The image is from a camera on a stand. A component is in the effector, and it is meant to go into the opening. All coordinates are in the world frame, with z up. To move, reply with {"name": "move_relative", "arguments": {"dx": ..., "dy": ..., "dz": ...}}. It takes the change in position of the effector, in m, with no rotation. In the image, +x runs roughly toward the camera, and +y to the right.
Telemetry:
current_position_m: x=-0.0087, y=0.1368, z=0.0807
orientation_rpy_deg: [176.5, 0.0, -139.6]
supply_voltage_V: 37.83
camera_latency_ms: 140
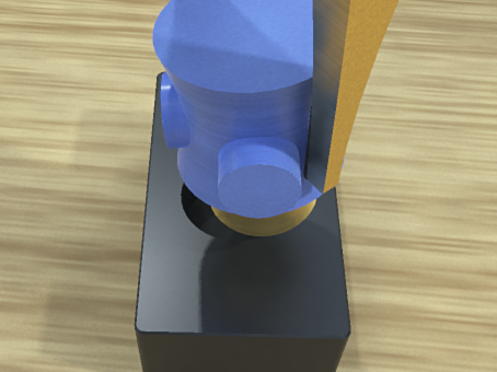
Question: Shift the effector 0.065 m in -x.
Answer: {"name": "move_relative", "arguments": {"dx": -0.0650, "dy": 0.0000, "dz": 0.0000}}

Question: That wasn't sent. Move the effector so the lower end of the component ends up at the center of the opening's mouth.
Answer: {"name": "move_relative", "arguments": {"dx": -0.0112, "dy": -0.0078, "dz": -0.0156}}

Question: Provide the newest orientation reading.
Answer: [176.5, 0.0, -139.6]
